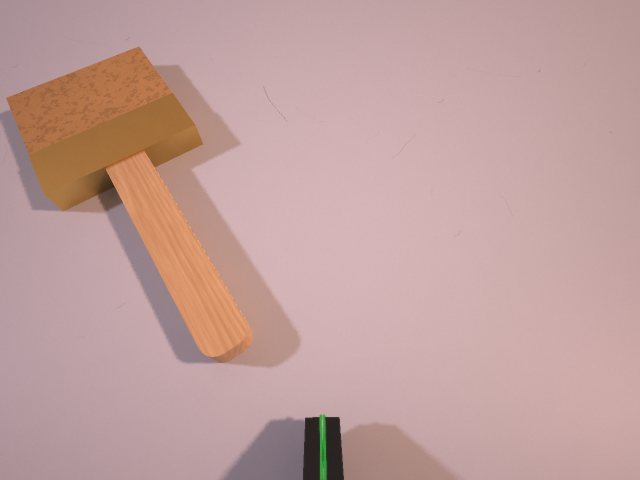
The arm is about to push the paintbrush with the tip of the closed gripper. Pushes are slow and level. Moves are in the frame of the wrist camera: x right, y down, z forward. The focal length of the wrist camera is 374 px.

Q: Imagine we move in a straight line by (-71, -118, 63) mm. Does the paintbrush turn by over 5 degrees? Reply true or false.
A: true

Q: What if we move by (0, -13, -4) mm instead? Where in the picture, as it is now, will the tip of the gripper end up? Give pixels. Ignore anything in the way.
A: (322, 395)
